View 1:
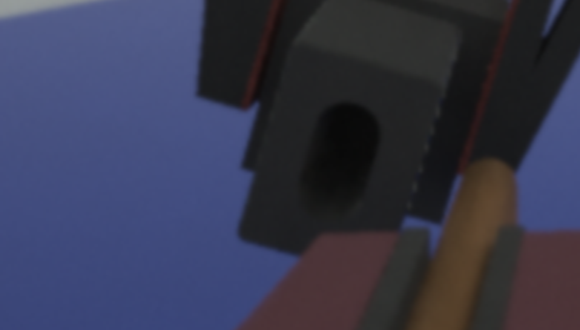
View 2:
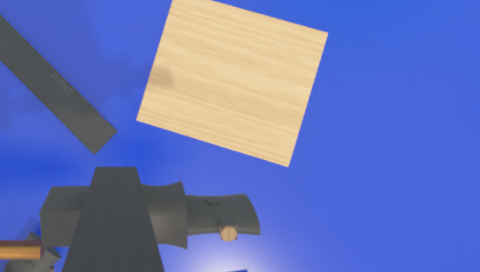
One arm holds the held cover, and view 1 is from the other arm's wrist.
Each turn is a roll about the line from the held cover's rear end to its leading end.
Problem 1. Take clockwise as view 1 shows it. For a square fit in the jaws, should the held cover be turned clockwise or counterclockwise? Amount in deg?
0 deg
